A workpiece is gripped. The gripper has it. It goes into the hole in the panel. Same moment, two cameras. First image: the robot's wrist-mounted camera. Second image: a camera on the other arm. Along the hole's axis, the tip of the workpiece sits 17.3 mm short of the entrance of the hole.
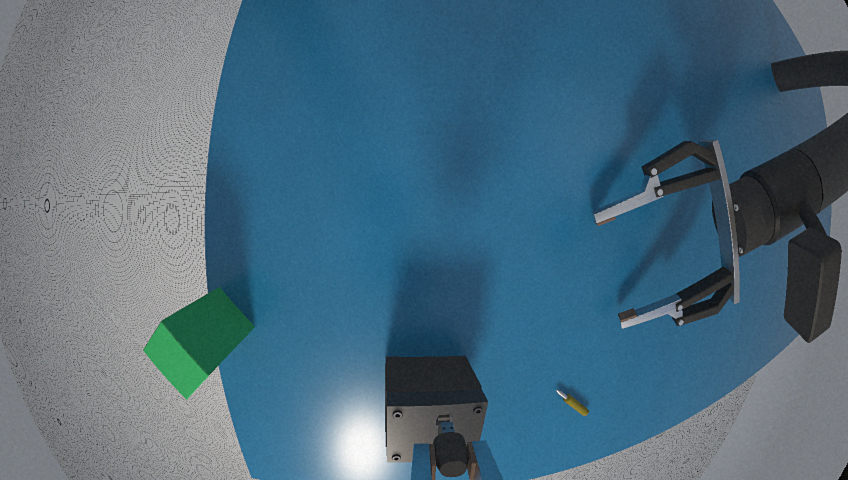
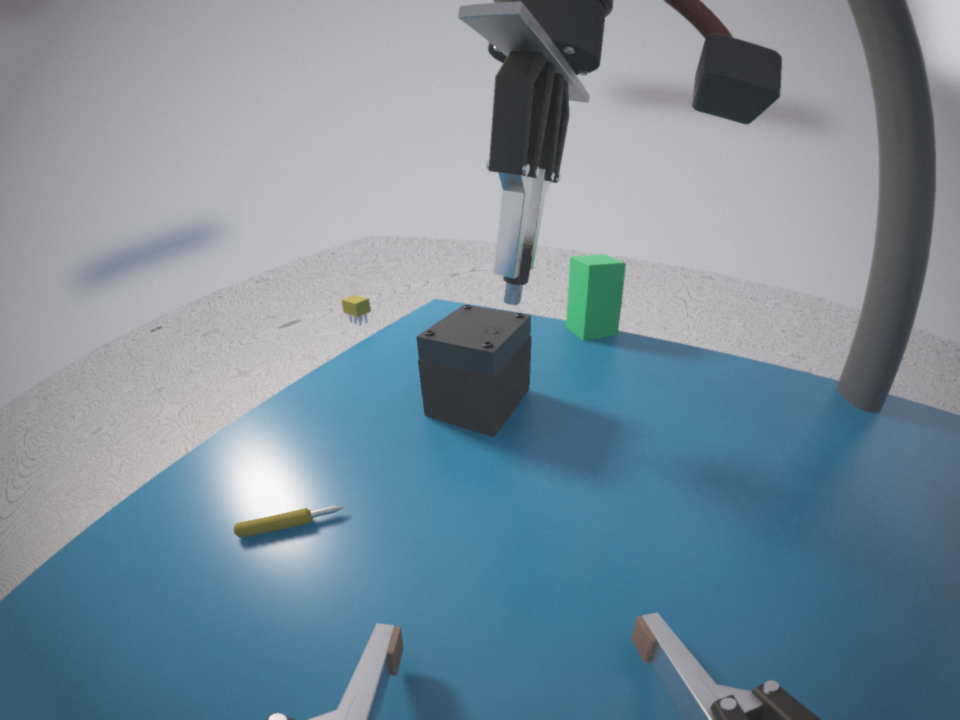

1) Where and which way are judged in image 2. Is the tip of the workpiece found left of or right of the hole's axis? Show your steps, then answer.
Tip at [512, 302], hole at [493, 330]
Gap along the axis ≈ 17.3 mm
Pushed straight in, it lands at [512, 331]
Its miss has a component of 18.5 px right
Scale that way ≈ 1.79 px/mm
Offset = 18.5 / 1.79 = 10.3 mm
Answer: Right

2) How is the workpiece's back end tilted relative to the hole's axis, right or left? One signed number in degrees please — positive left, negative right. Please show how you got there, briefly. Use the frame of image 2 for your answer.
Tip at [512, 302]
10 mm back along its center line: [515, 285]
If it were straight, that would be at [512, 285]
The difference has a component of 2.7 px right
At about 1.88 px/mm, that's 2.7 / 1.88 = 1.4 mm
Its back end leans asin(1.4 / 10) = 8° that way, so its tip points left
Answer: -8
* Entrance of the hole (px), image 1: [443, 419]
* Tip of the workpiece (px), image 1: [446, 427]
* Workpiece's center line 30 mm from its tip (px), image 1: [453, 467]
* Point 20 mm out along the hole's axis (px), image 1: [450, 444]
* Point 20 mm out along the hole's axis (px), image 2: [493, 297]
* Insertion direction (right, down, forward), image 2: [0.03, 0.88, 0.48]
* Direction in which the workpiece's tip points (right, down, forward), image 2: [-0.12, 0.89, 0.44]
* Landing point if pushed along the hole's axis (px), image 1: [440, 406]

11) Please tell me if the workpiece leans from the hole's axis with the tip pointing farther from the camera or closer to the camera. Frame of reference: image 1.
Farther
